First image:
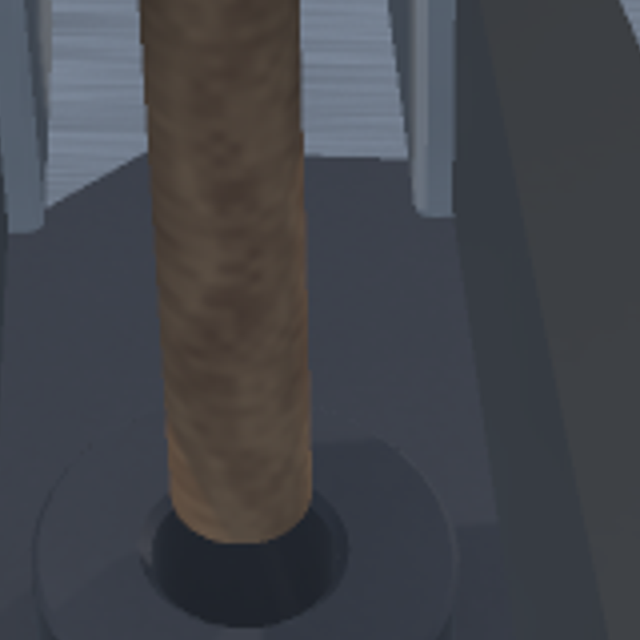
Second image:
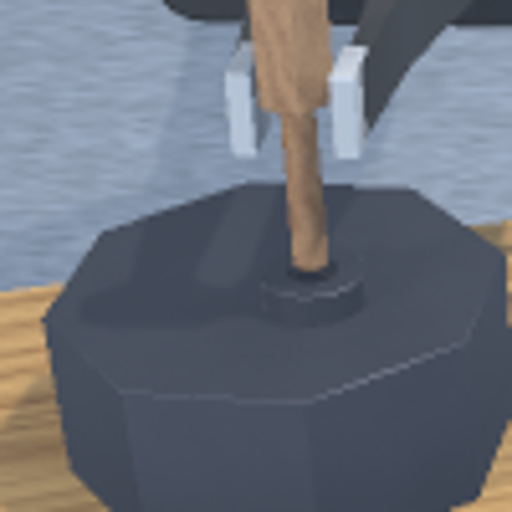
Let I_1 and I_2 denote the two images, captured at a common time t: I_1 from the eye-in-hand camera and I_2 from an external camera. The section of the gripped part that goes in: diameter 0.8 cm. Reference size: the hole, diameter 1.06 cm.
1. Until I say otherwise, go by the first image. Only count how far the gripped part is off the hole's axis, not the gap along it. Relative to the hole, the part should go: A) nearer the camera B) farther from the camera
A
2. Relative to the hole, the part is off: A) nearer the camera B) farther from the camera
B
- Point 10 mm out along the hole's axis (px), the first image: (242, 418)
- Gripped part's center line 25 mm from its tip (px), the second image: (302, 165)
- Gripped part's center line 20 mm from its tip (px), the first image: (229, 229)
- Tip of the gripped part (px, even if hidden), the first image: (241, 499)
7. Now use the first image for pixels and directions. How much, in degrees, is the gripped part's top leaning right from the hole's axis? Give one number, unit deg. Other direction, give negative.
-1
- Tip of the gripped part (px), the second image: (311, 263)
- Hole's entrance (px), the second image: (313, 270)
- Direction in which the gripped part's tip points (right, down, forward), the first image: [0.07, 0.84, 0.54]
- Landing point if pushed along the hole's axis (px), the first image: (241, 530)
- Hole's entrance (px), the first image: (243, 546)
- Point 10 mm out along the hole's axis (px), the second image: (308, 232)
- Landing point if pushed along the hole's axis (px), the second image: (312, 273)
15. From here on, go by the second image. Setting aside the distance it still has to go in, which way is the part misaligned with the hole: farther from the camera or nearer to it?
Nearer
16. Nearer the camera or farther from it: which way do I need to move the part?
Farther from it.
